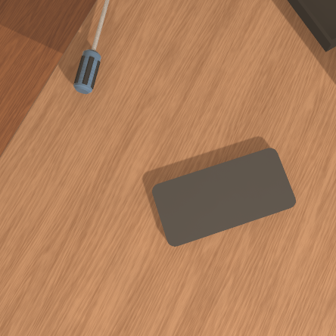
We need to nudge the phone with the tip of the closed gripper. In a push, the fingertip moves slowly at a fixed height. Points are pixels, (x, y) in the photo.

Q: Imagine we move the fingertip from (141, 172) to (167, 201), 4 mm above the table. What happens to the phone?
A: It slides, and turns counterclockwise by about 10° (seen from above).
